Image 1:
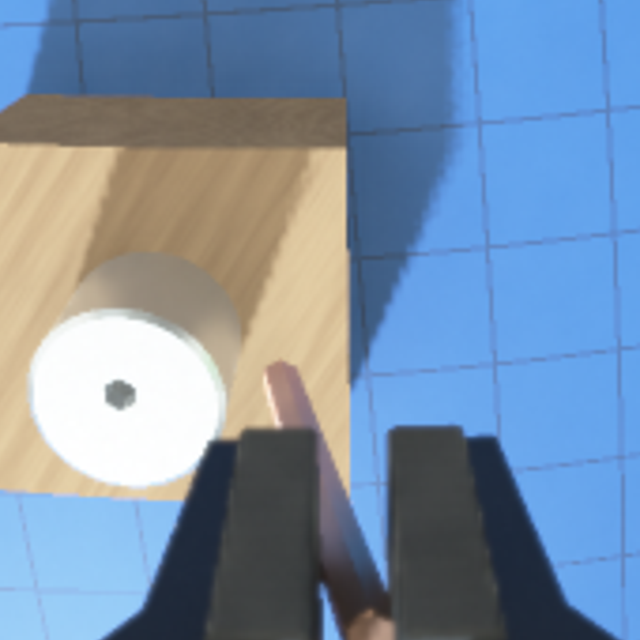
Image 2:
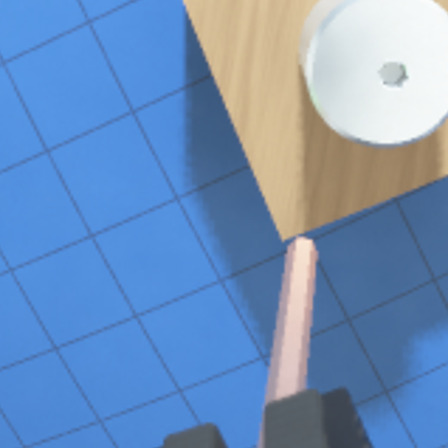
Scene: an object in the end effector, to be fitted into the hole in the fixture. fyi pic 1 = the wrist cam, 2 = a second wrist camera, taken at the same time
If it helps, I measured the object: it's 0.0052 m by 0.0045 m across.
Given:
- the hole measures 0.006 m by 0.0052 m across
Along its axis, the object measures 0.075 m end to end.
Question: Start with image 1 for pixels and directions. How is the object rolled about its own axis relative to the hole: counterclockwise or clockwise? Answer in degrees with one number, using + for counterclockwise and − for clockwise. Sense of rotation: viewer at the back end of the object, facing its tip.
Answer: 0
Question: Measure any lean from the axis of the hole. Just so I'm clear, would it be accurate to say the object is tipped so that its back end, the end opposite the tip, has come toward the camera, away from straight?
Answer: Yes
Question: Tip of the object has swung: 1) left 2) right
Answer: 1
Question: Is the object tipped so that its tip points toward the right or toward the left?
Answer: Its tip points toward the left.
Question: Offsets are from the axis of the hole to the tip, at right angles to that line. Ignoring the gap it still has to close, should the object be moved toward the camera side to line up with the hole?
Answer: No
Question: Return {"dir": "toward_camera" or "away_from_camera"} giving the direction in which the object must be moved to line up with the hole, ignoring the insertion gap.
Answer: {"dir": "away_from_camera"}
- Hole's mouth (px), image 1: x=119, y=395
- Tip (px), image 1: x=280, y=376
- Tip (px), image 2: x=302, y=248
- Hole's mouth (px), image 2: x=394, y=74
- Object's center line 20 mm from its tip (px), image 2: x=295, y=307
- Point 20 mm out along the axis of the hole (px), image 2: x=409, y=91
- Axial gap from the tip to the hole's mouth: 30.0 mm
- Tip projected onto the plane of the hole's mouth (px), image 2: x=295, y=200
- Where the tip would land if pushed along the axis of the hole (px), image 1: x=289, y=303
